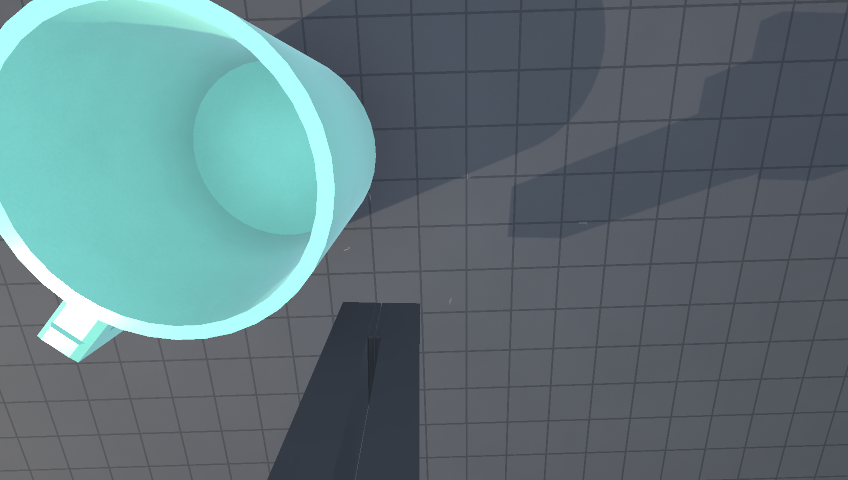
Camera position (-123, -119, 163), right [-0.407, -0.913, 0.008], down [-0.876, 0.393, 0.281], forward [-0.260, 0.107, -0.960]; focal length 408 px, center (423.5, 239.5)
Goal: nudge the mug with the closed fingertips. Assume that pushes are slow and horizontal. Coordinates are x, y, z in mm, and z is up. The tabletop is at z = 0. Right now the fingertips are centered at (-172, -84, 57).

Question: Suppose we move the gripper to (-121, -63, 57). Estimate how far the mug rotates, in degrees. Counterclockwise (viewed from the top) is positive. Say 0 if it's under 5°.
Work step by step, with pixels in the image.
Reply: The push goes from (381, 333) to (222, 205).
In the image, it goes mostly left.
The center of mass is at (235, 174). Projected to the push's height, it's at (197, 185).
The push's line passes through the center of mass.
Pushing left, through the center of mass, slides it with almost no turn.
Answer: 0

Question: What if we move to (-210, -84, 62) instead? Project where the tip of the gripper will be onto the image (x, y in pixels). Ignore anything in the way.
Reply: (434, 441)

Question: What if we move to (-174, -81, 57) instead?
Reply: (373, 341)

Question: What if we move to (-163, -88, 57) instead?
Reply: (380, 300)

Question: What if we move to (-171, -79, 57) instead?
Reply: (363, 334)
